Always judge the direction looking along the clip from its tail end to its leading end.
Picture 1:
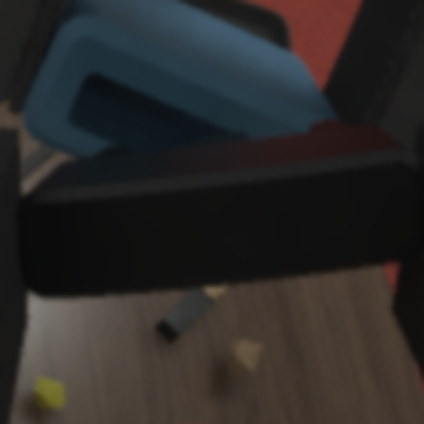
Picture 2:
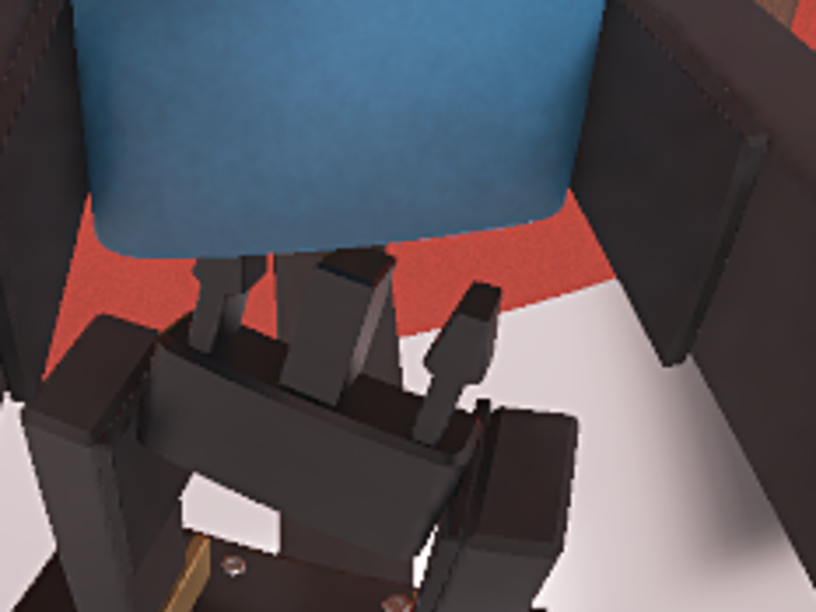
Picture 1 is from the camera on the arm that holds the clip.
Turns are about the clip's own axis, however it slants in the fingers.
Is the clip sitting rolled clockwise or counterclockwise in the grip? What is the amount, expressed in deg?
counterclockwise, 7 degrees
